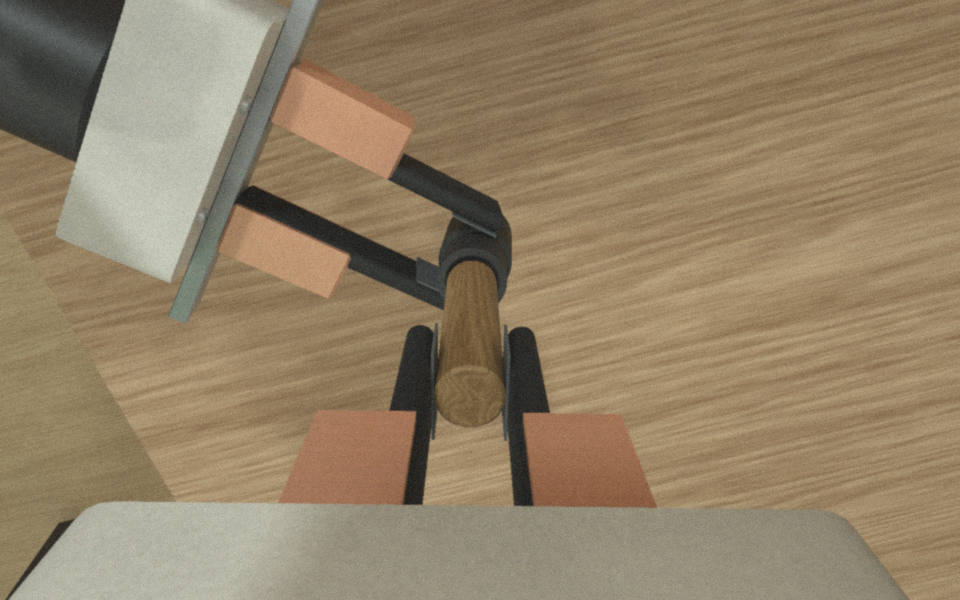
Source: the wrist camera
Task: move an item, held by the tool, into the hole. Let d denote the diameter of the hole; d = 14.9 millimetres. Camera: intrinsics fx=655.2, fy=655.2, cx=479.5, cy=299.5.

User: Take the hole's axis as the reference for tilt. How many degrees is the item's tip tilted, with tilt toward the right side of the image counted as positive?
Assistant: -3°

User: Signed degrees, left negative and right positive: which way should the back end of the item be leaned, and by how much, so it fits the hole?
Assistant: -3°

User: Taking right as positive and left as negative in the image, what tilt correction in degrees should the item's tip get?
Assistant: 3°
